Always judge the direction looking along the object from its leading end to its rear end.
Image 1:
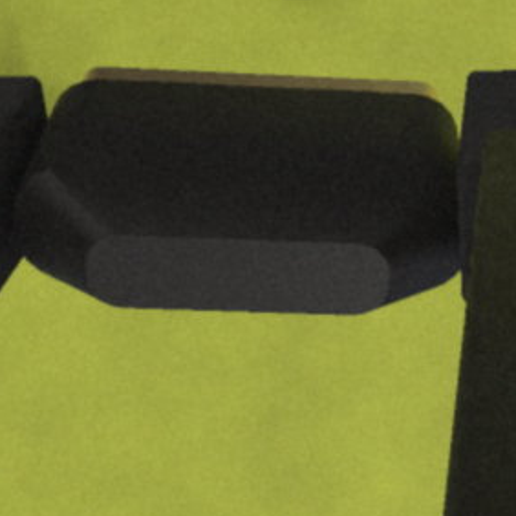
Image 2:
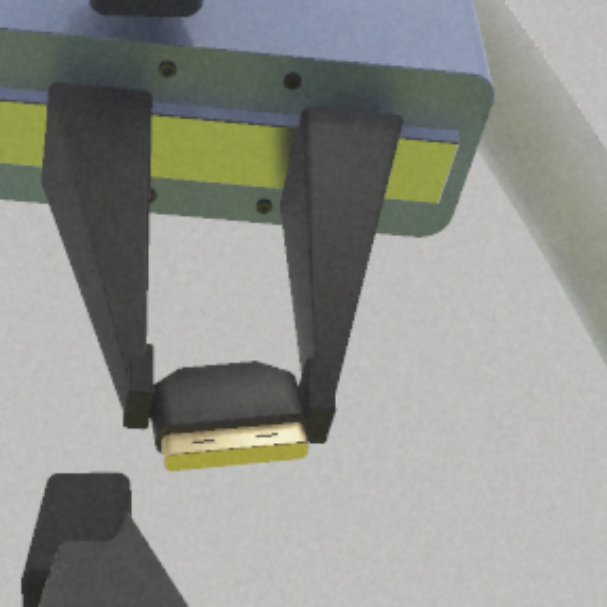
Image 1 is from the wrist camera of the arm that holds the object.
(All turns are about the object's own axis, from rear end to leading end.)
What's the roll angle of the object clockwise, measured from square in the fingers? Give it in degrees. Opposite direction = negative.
-7
